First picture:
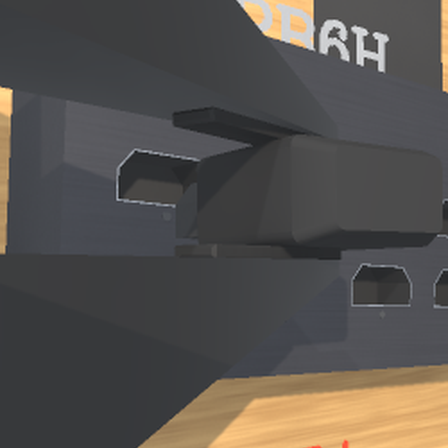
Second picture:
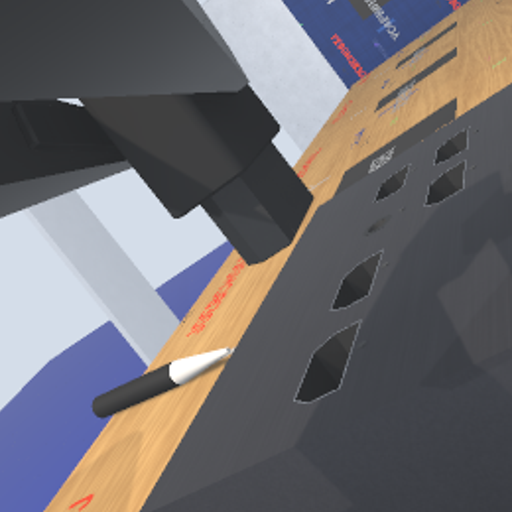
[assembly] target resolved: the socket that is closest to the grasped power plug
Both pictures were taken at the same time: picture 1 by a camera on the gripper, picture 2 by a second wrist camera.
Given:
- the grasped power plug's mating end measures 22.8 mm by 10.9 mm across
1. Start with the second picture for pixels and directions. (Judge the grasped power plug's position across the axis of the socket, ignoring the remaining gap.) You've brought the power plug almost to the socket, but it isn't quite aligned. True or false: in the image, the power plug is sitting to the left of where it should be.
False
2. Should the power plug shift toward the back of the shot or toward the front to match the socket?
Toward the back
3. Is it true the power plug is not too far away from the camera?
Yes
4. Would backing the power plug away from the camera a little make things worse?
No
